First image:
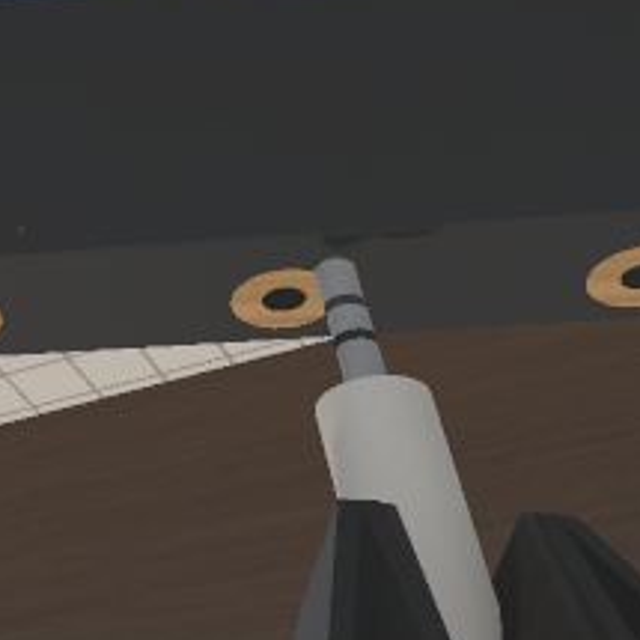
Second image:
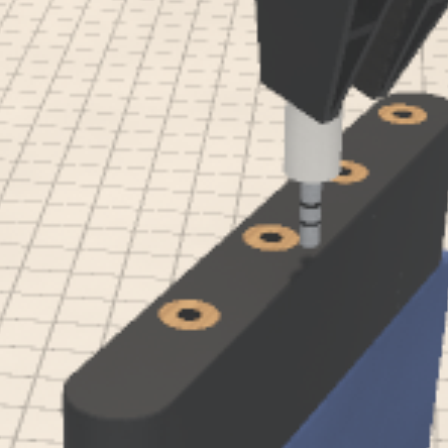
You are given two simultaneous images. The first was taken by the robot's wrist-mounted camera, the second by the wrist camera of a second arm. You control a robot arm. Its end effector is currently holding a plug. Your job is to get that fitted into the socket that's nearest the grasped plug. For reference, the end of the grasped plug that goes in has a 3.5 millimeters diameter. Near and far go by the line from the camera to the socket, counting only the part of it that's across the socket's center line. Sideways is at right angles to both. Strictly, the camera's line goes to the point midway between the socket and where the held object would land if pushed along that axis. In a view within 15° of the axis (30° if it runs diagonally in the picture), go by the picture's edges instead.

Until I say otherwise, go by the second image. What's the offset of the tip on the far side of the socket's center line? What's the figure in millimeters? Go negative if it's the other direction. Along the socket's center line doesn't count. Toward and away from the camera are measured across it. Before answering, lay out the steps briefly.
The second image: tip at (309, 244), socket at (271, 237)
The first image: tip at (332, 264), socket at (284, 299)
Let g be the gap along the axis, d the offset away from the second image's camera, and s the offset to the right in the second image
s ≈ 6.7 mm
In the second image it looks -0.9 mm out along the axis: 0.89 g + 0.45 d - 0.01 s = -0.9
In the first image it looks 4.8 mm across the axis (right is positive): -0.97 d - 0.24 s = 4.8
Solving: g = 2.4 mm, d = -6.6 mm
Answer: -6.6

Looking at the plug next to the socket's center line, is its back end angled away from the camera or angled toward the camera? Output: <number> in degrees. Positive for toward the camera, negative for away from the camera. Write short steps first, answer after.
If it were straight, the plug would be seen about 63° from end-on
It's seen about 62° from end-on
Its back end leans 63 - 62 = 1° toward the camera, so its tip points away from the camera
Answer: 1

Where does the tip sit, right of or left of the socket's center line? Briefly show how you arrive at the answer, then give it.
Tip at (309, 244), socket at (271, 237)
Gap along the axis ≈ 2.4 mm
Pushed straight in, it lands at (308, 257)
Its miss has a component of 38.2 px right
Scale that way ≈ 5.74 px/mm
Offset = 38.2 / 5.74 = 6.7 mm
Answer: Right
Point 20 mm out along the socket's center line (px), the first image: (327, 492)
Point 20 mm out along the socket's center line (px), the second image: (278, 131)
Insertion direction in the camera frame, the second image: [-0.01, 0.83, 0.56]
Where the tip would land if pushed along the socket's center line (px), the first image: (327, 243)
